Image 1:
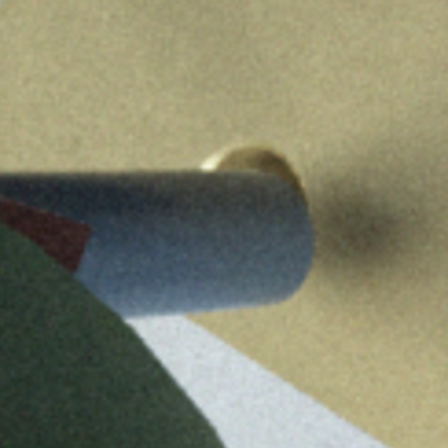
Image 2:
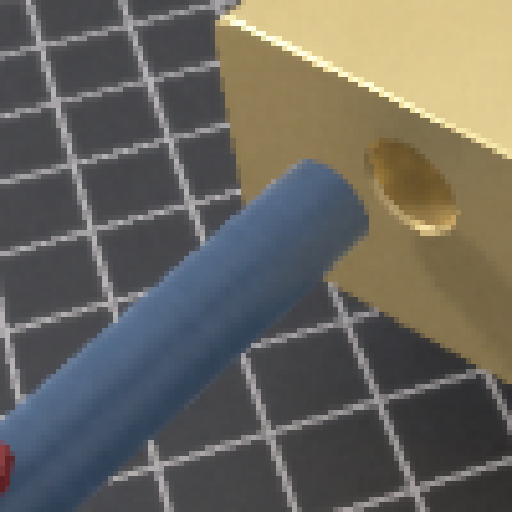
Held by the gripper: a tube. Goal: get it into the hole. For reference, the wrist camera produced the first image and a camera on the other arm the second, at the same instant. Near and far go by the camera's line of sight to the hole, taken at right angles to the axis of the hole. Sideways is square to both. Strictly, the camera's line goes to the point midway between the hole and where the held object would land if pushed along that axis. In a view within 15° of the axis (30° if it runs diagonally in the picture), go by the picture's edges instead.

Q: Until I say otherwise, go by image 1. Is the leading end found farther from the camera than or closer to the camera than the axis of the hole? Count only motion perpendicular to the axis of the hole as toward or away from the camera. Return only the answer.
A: closer
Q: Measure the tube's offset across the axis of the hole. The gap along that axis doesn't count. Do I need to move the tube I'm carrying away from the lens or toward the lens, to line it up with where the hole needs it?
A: I need to move it away from the lens.
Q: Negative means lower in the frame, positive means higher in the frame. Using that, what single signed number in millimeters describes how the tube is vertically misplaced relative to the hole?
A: -3.3 mm
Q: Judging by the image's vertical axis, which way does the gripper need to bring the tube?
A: Up
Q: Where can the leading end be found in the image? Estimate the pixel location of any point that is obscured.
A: [257, 237]
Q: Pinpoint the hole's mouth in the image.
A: [248, 211]
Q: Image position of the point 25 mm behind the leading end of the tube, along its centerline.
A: [116, 244]
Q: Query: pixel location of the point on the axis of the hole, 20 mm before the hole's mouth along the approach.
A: [146, 214]
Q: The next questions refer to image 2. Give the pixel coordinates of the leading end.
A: [329, 201]
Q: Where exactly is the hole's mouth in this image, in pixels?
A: [409, 187]
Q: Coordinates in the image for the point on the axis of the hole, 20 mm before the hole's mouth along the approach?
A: [331, 261]
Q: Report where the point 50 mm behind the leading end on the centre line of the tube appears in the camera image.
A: [110, 400]
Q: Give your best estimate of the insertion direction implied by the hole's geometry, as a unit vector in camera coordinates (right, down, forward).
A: [0.61, -0.58, 0.54]
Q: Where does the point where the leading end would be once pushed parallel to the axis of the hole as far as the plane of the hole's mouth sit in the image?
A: [366, 168]
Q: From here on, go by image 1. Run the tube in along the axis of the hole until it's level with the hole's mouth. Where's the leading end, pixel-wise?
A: [304, 235]
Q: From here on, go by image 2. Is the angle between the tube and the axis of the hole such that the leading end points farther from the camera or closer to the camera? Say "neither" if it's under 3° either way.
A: neither
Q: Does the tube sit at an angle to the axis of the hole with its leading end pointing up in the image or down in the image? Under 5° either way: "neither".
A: neither
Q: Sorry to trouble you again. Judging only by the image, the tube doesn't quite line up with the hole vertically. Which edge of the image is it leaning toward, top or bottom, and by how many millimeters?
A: Top, 7.2 mm
